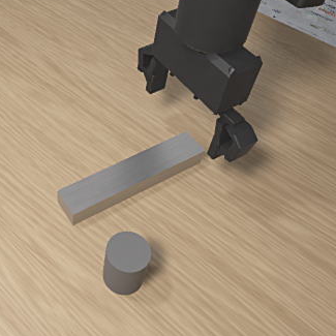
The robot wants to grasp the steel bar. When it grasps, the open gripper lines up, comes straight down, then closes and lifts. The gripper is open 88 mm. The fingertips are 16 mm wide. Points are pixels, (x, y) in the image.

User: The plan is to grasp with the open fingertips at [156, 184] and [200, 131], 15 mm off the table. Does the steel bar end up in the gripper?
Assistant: No
